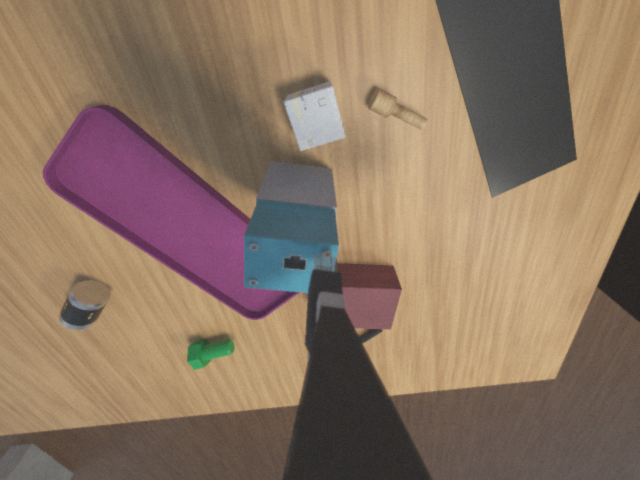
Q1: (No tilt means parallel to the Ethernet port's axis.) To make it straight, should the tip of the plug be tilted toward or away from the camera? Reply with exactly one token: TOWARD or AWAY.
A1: AWAY
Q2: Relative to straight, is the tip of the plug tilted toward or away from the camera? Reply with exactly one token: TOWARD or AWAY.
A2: TOWARD
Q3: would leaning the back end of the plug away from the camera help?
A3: no
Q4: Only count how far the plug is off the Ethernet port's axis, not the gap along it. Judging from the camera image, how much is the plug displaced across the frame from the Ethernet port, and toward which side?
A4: 16 mm toward the right
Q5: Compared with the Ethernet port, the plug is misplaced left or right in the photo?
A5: Right
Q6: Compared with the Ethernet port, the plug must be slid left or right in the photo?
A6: Left
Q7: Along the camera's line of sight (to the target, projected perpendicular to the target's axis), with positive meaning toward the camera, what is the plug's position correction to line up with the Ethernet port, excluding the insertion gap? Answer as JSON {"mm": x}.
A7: {"mm": -10}
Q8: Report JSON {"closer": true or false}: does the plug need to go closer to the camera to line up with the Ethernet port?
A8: {"closer": false}
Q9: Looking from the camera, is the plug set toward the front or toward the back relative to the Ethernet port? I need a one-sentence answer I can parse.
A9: It is set toward the front.
